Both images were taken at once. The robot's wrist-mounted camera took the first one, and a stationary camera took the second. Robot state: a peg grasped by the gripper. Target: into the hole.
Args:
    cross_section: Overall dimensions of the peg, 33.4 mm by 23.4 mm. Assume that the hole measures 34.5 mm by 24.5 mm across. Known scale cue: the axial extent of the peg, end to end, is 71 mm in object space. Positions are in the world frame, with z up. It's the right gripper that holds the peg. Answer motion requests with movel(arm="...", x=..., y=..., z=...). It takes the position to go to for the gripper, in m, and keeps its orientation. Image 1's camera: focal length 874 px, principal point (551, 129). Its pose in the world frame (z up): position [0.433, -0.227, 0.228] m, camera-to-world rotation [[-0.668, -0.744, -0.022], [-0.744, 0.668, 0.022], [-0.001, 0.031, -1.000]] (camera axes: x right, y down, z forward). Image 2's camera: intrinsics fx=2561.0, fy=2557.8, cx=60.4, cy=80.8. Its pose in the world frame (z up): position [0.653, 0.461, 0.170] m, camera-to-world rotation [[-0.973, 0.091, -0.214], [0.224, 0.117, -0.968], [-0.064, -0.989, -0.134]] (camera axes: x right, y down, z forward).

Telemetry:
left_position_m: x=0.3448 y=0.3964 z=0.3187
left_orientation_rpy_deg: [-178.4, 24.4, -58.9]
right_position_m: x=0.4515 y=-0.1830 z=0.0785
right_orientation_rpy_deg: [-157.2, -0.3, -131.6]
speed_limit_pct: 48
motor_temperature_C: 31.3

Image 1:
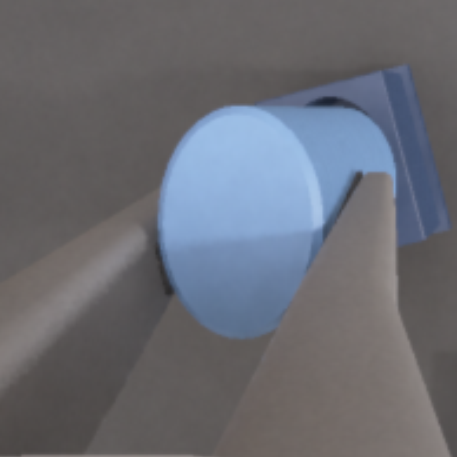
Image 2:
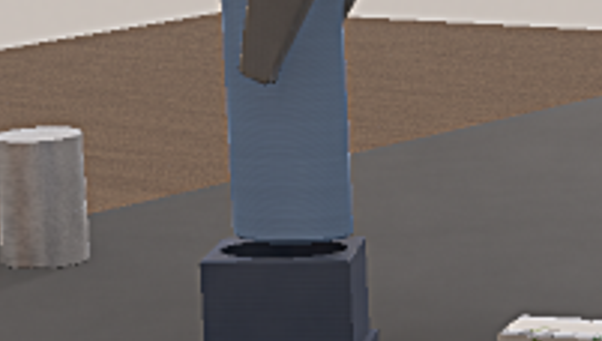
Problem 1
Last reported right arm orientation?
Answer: [-157.2, -0.3, -131.6]
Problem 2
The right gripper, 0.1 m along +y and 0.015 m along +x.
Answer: movel(arm="right", x=0.4665, y=-0.0830, z=0.0785)
